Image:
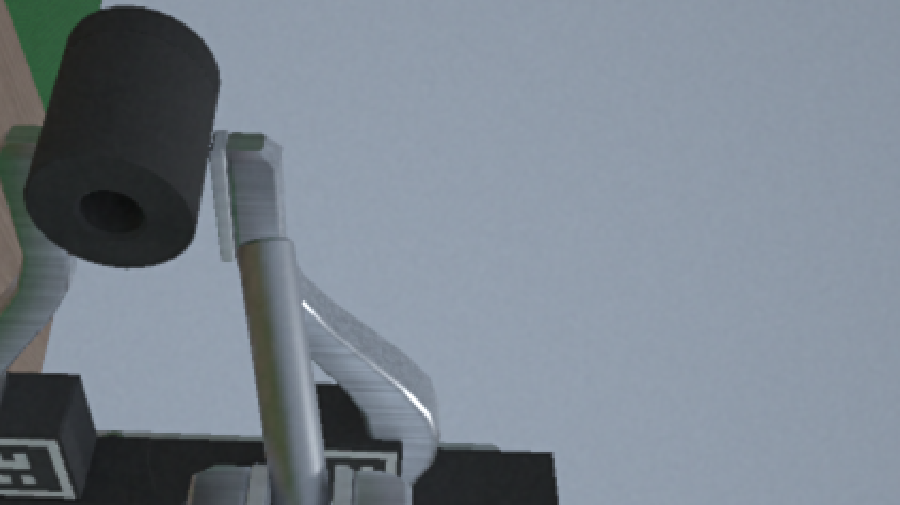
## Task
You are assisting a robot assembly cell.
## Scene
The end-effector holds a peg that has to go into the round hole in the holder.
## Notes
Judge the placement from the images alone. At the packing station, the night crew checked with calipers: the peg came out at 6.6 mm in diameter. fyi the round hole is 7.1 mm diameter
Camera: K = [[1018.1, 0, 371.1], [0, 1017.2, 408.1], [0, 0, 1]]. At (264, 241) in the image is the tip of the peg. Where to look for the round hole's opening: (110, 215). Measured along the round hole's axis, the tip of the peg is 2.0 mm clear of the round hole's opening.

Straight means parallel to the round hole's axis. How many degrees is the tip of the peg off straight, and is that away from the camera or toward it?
30°, toward the camera
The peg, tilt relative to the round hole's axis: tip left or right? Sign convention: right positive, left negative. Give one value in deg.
-17
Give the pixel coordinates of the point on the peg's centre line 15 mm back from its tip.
(283, 374)
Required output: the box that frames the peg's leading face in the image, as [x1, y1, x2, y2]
[240, 236, 288, 246]
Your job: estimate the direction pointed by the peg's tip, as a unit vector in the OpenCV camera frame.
[-0.14, -0.99, -0.01]
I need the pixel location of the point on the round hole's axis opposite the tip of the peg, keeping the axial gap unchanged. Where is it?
(107, 229)
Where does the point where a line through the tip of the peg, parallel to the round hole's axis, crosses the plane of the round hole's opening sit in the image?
(266, 228)
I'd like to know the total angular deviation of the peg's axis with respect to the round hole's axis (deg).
34
